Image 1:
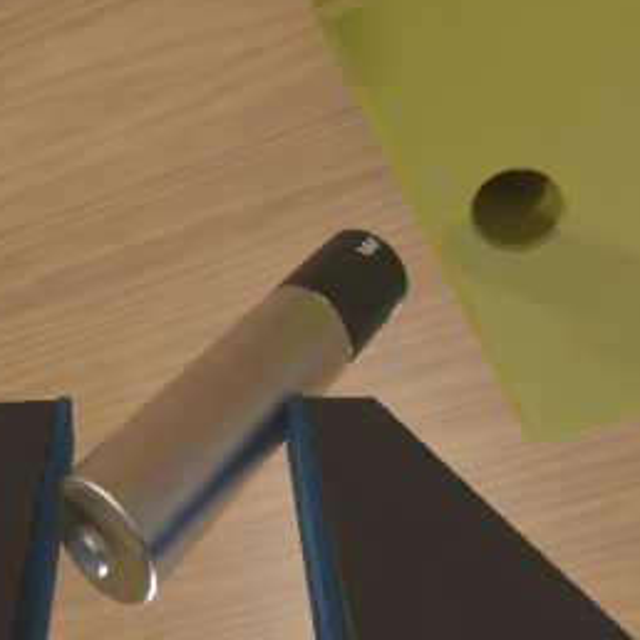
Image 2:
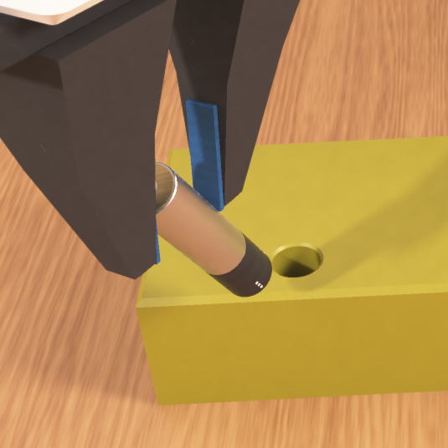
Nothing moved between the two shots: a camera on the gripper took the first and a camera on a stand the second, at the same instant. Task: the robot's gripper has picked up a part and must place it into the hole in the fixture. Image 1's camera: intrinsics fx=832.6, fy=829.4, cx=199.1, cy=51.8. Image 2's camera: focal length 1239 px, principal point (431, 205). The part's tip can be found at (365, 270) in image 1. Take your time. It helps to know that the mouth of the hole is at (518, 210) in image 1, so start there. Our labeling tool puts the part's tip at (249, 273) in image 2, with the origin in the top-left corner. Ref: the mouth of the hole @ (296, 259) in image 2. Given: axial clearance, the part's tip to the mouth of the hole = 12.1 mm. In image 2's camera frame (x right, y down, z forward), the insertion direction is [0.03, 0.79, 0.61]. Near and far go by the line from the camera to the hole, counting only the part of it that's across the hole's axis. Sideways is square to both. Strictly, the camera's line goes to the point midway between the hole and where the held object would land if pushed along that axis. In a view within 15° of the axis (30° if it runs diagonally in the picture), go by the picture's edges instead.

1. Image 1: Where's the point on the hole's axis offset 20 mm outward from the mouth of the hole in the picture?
(570, 314)
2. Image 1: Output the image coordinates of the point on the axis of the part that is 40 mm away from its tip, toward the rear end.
(133, 508)
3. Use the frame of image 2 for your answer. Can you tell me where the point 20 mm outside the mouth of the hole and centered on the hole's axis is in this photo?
(287, 188)
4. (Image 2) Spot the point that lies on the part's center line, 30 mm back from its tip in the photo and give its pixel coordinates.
(184, 218)
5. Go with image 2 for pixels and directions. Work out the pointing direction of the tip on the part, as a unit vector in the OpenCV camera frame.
[0.27, 0.39, 0.88]
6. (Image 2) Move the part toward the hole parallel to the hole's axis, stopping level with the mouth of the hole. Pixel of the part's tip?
(255, 316)
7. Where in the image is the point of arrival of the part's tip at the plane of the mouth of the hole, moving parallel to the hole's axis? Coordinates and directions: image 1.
(357, 213)
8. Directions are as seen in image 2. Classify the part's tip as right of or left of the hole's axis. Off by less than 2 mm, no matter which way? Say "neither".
Left
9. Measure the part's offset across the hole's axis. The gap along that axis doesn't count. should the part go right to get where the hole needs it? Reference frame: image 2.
yes
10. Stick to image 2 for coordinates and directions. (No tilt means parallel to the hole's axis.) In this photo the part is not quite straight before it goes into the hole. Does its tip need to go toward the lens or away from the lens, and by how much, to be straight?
Toward the lens, 26°
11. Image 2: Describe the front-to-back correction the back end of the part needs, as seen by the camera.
Leaning away from the camera
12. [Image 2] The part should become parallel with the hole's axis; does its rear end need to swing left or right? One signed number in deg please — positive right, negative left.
+19
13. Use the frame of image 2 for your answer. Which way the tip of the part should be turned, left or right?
It should be turned to the left.
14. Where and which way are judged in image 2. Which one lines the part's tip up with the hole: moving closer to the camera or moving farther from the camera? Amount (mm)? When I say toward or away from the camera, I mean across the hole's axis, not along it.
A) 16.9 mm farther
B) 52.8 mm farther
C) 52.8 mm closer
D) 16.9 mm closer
A
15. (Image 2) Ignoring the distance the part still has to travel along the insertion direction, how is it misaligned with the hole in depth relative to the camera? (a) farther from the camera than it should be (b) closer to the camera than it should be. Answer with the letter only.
b
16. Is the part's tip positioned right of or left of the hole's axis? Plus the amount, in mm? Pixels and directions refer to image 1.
Left, 19.0 mm
